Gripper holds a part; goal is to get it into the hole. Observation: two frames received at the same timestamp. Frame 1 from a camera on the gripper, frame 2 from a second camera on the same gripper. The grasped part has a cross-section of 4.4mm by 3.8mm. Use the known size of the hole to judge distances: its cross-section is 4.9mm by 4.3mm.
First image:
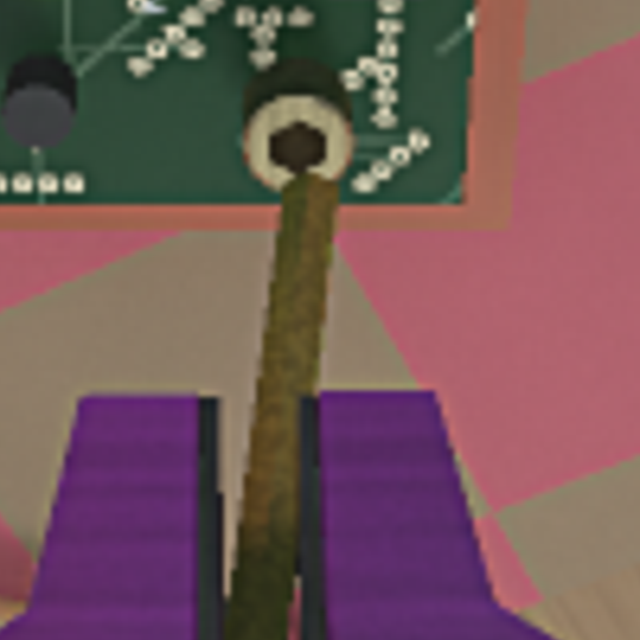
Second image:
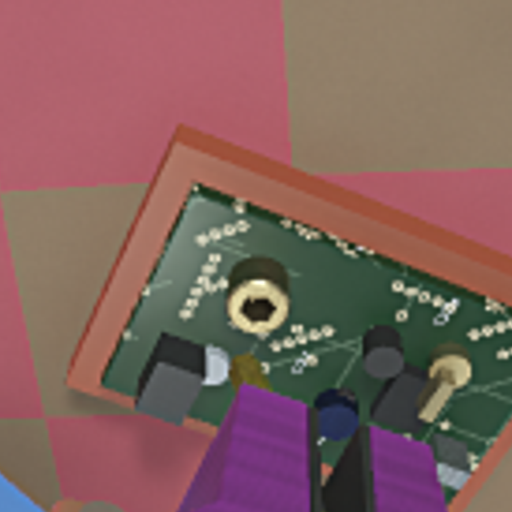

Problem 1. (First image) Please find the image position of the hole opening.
[298, 147]

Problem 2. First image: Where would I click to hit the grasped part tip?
[311, 189]

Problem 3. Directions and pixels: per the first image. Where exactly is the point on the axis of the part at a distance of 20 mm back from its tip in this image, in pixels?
[284, 414]

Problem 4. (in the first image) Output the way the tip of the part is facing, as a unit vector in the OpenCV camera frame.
[0.12, -0.78, 0.61]

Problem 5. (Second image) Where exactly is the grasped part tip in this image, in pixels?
[244, 366]

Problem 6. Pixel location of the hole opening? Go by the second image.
[257, 308]

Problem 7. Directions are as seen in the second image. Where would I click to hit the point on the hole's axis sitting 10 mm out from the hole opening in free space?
[256, 355]

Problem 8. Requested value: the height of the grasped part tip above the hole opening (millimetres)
9.8

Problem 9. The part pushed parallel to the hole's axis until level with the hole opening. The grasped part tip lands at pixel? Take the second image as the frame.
[246, 321]

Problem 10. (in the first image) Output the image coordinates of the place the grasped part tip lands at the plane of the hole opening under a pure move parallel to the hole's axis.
[307, 119]

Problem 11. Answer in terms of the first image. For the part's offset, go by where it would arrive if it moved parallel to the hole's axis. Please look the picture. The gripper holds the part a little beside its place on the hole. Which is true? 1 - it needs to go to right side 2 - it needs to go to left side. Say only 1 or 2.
2

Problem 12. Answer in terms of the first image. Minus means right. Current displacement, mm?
-0.8 mm

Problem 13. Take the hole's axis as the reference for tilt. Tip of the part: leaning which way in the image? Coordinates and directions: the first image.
Right

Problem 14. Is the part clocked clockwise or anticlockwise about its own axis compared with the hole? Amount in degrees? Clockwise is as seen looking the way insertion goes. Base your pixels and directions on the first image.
Unclear from this view: somewhere between 21° clockwise and 9° anticlockwise. A closer look or another angle would help.

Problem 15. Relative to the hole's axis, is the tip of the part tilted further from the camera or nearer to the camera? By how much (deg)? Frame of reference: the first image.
14° nearer

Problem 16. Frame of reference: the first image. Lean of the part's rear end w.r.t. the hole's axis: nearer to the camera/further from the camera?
Further

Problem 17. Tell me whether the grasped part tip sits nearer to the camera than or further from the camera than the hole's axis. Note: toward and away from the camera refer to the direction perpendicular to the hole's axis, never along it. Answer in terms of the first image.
Nearer

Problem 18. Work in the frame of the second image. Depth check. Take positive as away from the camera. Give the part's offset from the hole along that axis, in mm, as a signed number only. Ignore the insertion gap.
+2.1

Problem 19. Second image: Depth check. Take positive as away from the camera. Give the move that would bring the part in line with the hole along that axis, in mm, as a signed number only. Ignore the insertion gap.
-2.1
